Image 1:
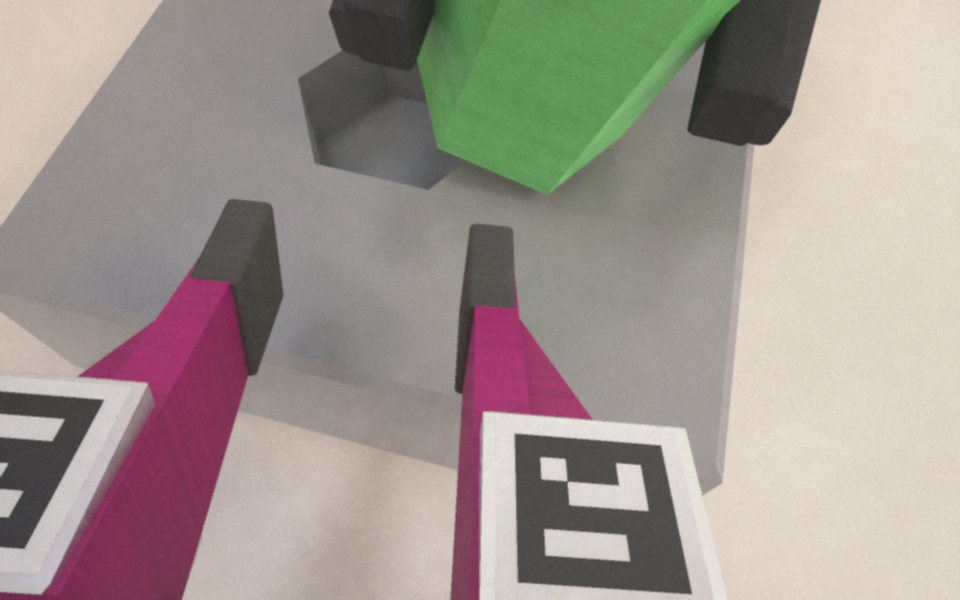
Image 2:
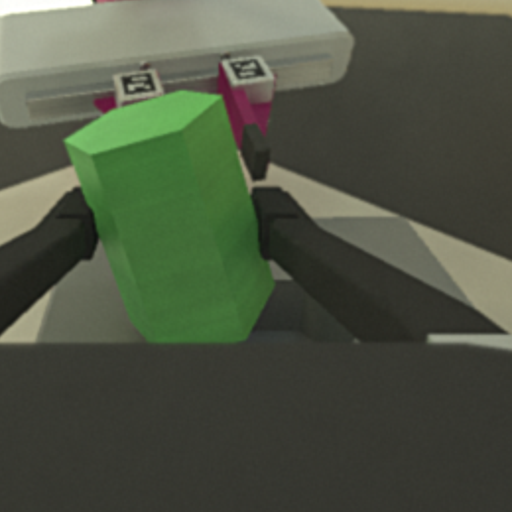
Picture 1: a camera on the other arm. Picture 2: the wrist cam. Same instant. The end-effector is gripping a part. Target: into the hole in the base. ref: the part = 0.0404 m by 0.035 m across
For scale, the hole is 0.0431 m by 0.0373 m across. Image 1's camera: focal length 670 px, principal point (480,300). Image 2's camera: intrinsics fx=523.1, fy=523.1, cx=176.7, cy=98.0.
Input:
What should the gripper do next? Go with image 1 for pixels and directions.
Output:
Tilt the part's upper end 15 degrees to the left and 9 degrees away from the viewer, pivoting on its bottom. Move the part 21.6 mm to the left and 5.3 mm away from the viewer. Then guide it straight in.
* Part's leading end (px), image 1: (519,92)
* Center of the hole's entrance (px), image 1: (403,101)
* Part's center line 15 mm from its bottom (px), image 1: (551,37)
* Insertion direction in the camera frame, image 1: [-0.02, 0.46, 0.89]
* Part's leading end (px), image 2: (201,303)
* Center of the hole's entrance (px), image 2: (282,323)
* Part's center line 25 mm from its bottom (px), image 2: (175,221)
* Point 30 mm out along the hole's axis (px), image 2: (289,229)
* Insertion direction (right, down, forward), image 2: [0.00, 0.95, 0.32]
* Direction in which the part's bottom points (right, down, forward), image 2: [0.28, 0.93, 0.24]
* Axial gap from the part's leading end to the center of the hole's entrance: 7.9 mm
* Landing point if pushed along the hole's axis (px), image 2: (201,326)
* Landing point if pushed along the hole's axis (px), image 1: (516,123)
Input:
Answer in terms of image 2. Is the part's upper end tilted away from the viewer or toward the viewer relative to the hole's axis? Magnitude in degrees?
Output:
2 degrees away
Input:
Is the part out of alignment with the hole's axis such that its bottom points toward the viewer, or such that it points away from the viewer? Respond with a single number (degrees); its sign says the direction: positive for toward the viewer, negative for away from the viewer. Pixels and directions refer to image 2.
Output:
2
